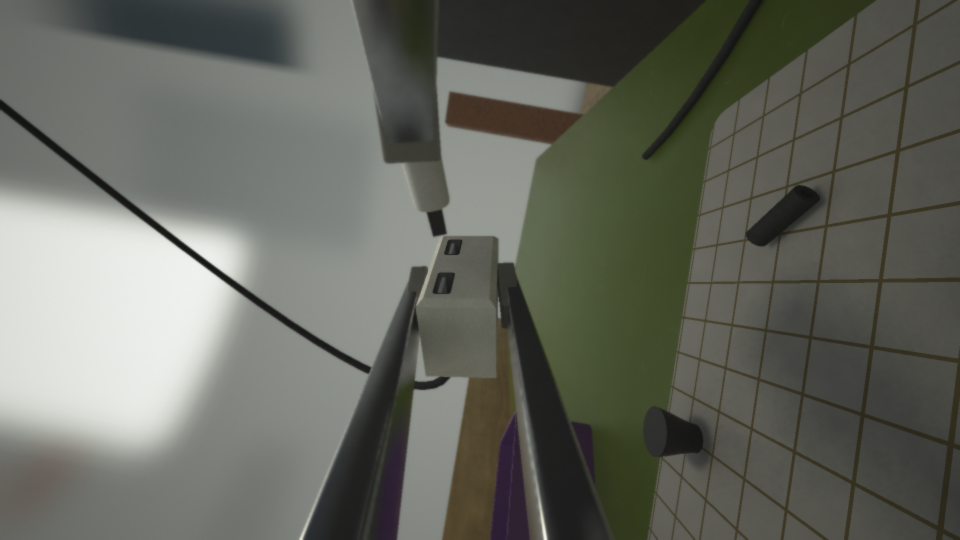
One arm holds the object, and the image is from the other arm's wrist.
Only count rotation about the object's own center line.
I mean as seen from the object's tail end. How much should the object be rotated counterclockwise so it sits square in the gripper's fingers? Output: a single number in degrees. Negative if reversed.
1.2
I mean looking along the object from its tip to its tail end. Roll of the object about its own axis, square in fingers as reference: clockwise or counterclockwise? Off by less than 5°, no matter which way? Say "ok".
ok
